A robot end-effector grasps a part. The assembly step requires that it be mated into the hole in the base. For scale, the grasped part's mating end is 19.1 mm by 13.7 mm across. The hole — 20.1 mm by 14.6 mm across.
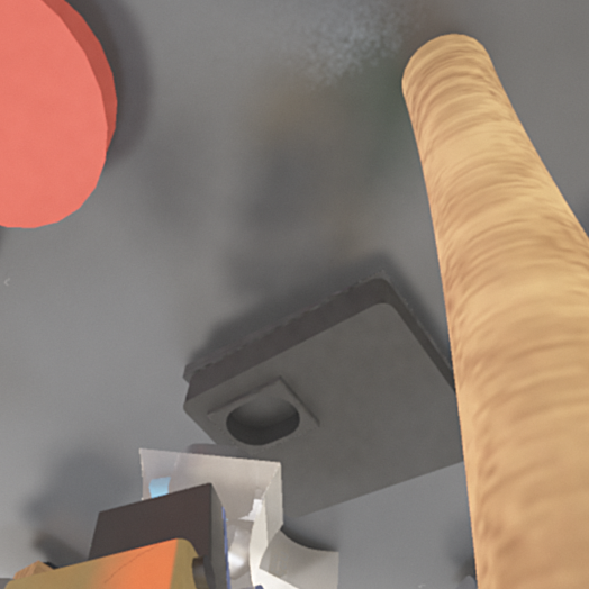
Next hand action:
Swing the part's back end 2.7 degrees right and 3.4 degrees toward the camera, pivoting on its leading end. Roll it 33.4 degrees counterclockwise, as seen from its back end. Move the part 9.2 mm right and 2.7 mm away from the camera. Then guide it straight in.

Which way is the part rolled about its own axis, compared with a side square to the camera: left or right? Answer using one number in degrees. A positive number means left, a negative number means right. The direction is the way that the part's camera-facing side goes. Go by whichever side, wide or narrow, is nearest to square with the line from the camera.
13.8
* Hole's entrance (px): (262, 421)
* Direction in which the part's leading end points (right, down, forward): [0.22, -0.59, 0.77]
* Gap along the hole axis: 18.6 mm
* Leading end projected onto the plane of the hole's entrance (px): (228, 408)
